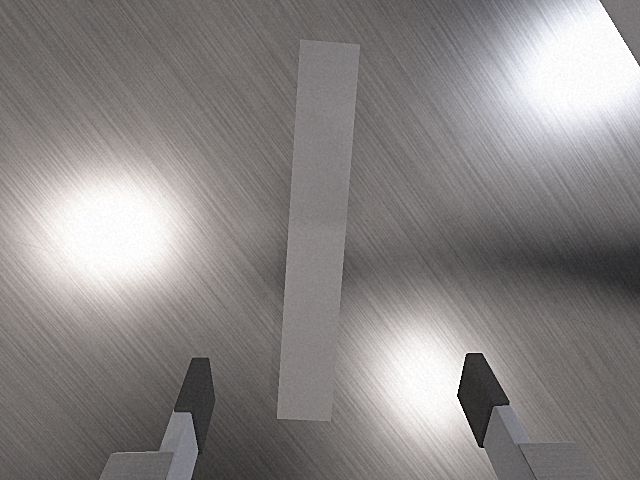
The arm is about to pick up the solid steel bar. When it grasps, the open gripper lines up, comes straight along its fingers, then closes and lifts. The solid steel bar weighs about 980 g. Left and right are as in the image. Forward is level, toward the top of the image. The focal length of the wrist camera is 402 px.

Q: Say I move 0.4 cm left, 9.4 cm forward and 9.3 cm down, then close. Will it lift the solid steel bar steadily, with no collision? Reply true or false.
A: false
